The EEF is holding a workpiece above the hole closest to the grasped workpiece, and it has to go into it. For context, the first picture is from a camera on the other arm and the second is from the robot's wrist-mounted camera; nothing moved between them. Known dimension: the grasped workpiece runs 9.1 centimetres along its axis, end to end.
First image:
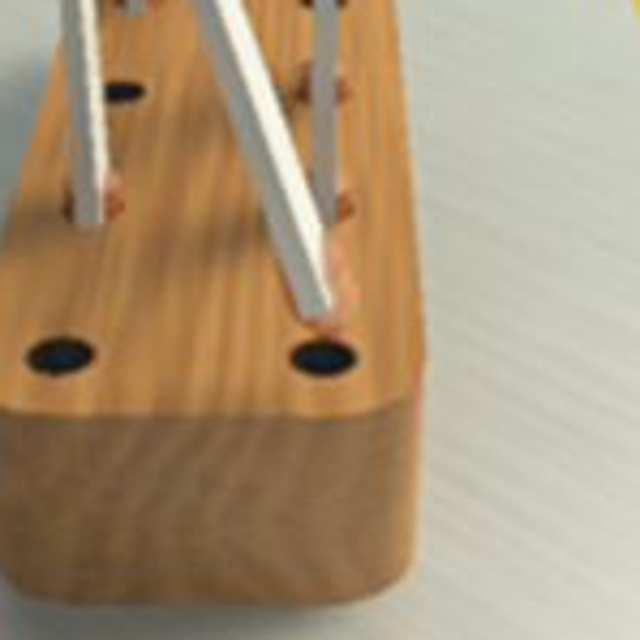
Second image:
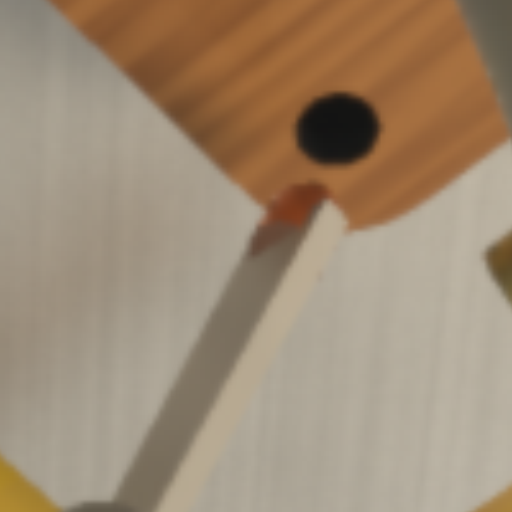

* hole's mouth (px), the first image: (322, 357)
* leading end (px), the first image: (331, 327)
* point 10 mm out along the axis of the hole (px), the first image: (323, 261)
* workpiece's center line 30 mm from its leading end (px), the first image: (234, 58)
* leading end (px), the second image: (317, 196)
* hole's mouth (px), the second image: (337, 130)
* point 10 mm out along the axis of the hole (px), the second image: (352, 198)
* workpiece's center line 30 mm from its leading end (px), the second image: (200, 413)
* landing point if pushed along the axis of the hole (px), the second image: (310, 161)
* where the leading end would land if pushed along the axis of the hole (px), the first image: (331, 378)
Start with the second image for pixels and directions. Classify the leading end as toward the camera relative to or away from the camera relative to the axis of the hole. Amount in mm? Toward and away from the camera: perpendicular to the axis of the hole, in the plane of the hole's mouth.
away, 2.1 mm
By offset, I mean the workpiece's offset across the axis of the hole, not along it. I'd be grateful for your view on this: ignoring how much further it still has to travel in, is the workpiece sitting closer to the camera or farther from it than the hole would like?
farther
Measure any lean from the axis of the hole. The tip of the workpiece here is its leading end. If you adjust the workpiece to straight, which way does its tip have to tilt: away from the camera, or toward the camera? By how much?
Toward the camera, 6 degrees
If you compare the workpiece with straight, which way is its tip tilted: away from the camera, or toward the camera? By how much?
Away from the camera, 6 degrees
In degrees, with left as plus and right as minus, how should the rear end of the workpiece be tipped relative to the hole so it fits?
-20°
